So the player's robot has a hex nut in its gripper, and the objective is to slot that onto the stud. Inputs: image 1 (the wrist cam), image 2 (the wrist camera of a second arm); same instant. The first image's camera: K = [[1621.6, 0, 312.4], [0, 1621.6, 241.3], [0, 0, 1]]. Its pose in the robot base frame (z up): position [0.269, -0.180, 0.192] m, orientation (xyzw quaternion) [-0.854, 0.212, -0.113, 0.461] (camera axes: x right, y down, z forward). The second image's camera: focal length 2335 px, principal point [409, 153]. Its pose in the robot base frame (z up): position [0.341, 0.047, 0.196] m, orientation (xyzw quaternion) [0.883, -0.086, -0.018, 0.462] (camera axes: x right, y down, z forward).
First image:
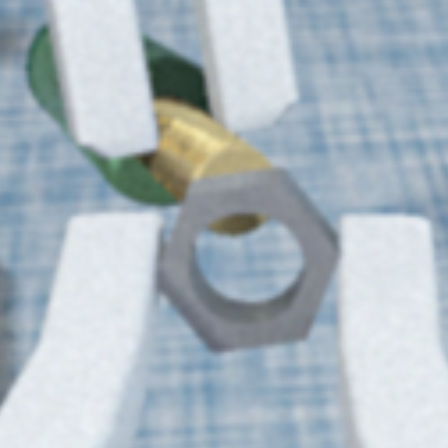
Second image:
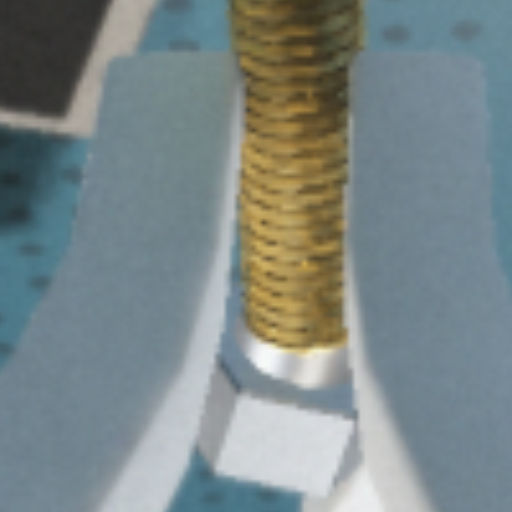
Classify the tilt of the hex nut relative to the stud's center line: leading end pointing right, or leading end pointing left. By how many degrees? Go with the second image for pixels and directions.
16.6° right
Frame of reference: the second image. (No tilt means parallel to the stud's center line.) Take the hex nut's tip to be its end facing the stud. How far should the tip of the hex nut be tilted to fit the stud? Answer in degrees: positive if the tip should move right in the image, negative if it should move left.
-16.6°
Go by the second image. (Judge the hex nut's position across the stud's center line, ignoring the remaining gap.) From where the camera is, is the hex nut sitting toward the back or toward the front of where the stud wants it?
back
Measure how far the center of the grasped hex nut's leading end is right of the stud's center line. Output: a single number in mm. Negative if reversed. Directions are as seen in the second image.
-0.4
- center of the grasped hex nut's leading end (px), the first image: [250, 248]
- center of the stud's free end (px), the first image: [236, 192]
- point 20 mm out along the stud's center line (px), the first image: [301, 246]
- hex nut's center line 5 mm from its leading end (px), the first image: [247, 263]
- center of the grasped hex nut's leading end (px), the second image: [301, 341]
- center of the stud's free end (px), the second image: [306, 317]
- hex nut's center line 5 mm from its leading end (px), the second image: [281, 399]
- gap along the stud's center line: 5.1 mm
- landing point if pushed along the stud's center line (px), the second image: [298, 280]
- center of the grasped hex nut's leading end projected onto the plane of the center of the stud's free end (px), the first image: [236, 235]
